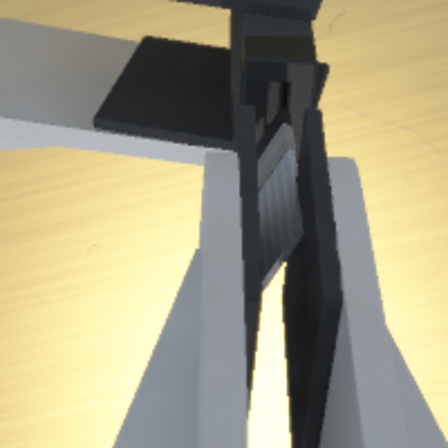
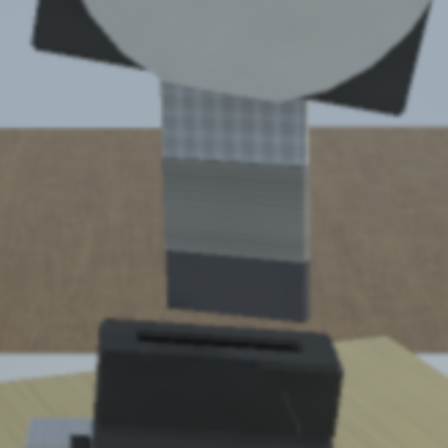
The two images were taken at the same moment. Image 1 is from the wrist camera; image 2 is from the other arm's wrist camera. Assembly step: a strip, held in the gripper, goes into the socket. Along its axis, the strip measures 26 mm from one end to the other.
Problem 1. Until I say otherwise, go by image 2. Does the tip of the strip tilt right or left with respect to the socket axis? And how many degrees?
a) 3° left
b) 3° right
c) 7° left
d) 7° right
d

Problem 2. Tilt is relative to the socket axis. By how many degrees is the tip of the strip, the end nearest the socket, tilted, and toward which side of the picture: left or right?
7° to the right

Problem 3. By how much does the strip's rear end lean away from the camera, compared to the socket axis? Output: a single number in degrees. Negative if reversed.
-1

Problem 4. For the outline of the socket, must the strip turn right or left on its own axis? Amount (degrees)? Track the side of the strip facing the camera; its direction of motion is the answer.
right, 27°

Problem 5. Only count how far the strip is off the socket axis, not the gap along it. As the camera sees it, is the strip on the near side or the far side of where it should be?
the near side

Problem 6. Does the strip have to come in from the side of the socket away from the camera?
No

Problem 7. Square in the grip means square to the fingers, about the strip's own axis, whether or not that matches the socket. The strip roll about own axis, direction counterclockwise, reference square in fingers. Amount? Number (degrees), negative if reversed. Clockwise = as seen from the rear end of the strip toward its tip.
-27

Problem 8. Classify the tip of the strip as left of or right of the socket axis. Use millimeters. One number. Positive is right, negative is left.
1

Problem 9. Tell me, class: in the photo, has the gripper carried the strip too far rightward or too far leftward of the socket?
It has carried it too far rightward.
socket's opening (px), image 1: [275, 128]
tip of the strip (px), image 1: [261, 146]
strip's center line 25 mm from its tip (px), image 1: [272, 267]
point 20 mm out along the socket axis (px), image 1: [284, 240]
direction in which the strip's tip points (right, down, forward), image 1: [0.00, -0.42, 0.91]
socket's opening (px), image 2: [219, 341]
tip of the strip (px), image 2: [237, 313]
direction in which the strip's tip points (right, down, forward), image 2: [0.05, 0.91, 0.42]
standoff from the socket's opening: 2 mm
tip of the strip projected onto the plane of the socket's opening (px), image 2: [233, 349]
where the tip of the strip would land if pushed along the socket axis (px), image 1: [260, 134]

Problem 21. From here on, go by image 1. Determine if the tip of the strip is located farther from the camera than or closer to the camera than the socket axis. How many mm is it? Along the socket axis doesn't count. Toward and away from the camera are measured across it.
farther, 1 mm

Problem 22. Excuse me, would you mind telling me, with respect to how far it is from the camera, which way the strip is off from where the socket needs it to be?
Too far from the camera
